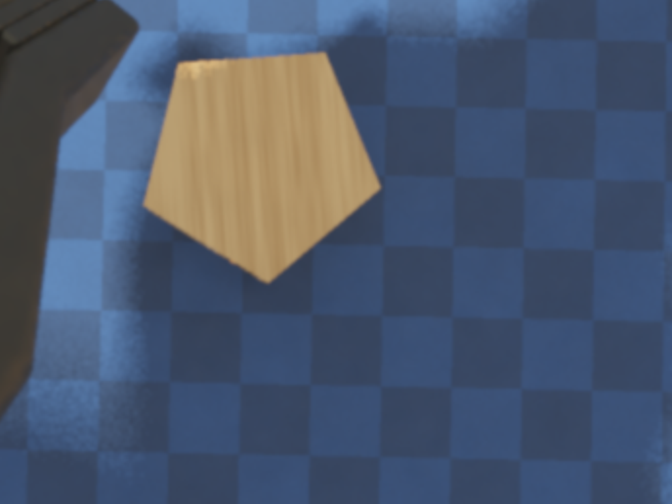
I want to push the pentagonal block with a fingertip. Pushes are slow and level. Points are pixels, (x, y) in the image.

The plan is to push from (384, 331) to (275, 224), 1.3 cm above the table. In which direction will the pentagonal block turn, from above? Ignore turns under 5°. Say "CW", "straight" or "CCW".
CW
